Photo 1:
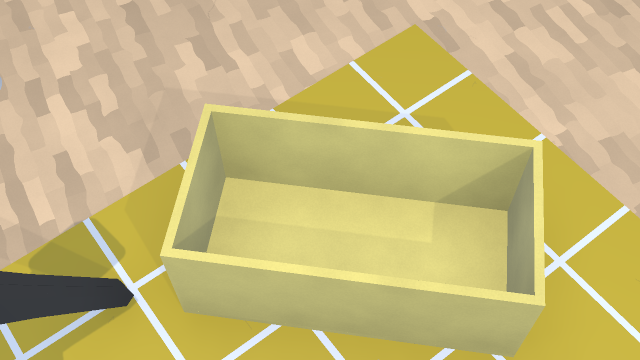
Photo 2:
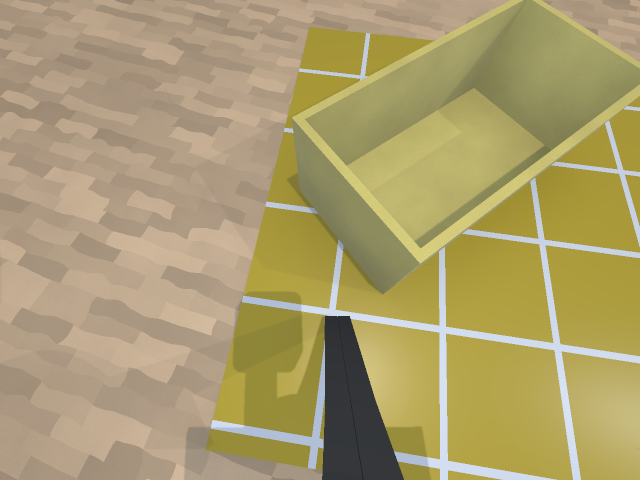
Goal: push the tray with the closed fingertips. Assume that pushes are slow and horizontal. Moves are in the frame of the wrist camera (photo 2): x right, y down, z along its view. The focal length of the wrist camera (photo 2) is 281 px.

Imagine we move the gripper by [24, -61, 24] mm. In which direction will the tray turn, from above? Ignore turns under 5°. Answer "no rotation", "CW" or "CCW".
CW

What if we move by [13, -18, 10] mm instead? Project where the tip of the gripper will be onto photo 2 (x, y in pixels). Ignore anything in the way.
[359, 281]
